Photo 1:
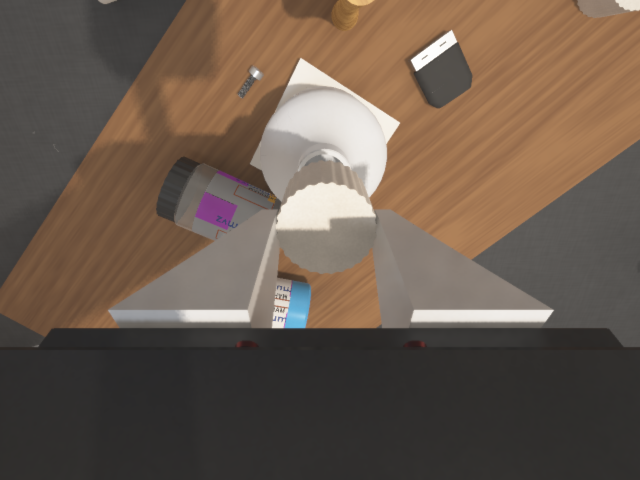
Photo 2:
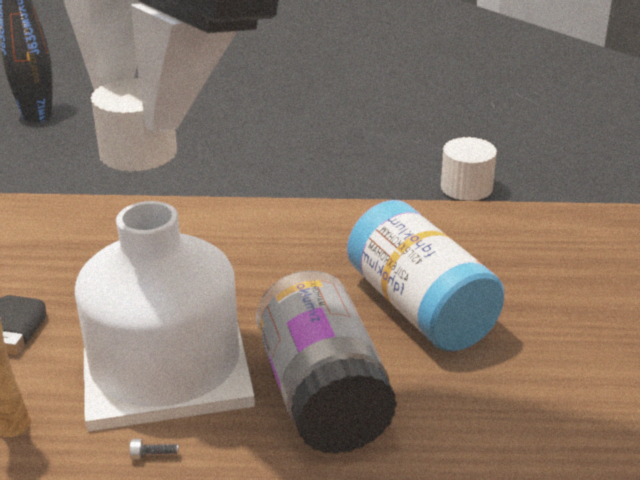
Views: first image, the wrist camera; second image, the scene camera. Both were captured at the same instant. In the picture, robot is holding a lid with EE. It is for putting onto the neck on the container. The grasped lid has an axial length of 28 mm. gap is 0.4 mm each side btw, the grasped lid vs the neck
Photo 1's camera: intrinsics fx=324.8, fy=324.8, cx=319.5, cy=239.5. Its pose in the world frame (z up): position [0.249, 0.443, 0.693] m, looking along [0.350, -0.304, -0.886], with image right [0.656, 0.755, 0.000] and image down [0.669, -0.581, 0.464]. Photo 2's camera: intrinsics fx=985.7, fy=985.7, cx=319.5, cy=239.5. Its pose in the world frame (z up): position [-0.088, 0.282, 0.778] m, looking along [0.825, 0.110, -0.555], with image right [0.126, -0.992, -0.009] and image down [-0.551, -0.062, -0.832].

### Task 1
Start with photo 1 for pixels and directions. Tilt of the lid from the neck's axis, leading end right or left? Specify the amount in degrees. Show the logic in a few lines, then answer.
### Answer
Leading end at (325, 201)
20 mm back along its center line: (326, 221)
If it were straight, that would be at (326, 221)
The difference has a component of 0.3 px left
At about 2.79 px/mm, that's 0.3 / 2.79 = 0.1 mm
Its back end leans asin(0.1 / 20) = 0° that way
Answer: 0°
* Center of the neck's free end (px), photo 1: (324, 177)
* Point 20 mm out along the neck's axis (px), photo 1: (324, 190)
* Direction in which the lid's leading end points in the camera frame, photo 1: [0.01, -0.46, 0.89]
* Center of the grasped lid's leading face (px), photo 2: (138, 152)
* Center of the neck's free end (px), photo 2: (147, 216)
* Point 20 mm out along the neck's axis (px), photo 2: (142, 179)
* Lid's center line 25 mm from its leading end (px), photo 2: (132, 101)
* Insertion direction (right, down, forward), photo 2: [0.01, 0.83, 0.55]
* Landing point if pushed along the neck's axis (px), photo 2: (146, 216)
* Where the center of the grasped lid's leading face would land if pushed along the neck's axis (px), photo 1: (324, 177)
